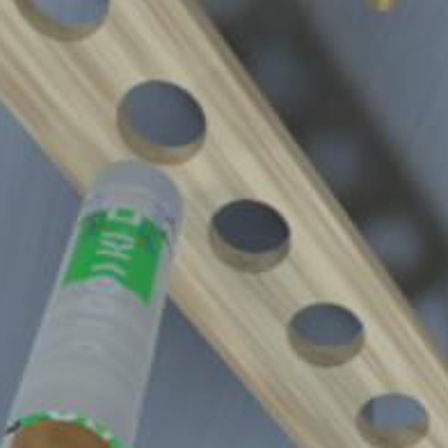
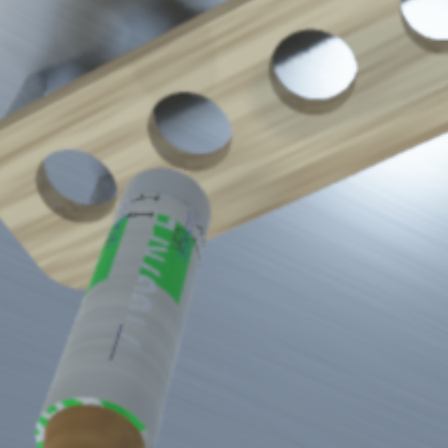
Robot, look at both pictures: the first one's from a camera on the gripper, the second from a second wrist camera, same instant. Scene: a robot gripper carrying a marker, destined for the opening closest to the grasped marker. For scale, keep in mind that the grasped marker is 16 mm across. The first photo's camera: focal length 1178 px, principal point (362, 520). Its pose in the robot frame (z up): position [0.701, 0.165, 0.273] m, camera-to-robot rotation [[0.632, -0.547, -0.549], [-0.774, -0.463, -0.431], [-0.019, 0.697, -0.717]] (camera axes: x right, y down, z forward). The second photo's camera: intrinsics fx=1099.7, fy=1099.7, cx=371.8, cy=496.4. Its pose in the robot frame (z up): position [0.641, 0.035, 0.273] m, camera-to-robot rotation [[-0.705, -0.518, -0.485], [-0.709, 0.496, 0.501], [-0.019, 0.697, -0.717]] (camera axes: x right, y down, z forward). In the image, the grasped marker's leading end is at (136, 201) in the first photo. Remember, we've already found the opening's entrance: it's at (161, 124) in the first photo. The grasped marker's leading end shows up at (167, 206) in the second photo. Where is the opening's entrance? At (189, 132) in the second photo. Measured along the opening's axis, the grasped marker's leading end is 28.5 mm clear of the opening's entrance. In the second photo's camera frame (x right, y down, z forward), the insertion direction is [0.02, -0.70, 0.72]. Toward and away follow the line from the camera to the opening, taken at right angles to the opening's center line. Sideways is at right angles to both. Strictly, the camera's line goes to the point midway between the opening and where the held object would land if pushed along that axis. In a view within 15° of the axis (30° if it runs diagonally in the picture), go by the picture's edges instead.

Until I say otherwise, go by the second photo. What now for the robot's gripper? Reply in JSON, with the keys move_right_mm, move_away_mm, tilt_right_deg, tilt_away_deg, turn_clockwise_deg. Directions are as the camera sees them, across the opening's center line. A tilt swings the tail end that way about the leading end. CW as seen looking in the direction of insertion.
{"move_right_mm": 0.1, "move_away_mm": -0.2, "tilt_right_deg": 0, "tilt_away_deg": 1, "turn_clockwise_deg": 0}
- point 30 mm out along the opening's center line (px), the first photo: (136, 206)
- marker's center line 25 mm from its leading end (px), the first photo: (113, 284)
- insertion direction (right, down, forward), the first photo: [0.02, -0.70, 0.72]
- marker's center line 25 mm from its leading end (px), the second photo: (144, 282)
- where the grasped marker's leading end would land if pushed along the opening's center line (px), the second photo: (189, 133)
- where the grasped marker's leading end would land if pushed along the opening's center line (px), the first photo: (160, 123)
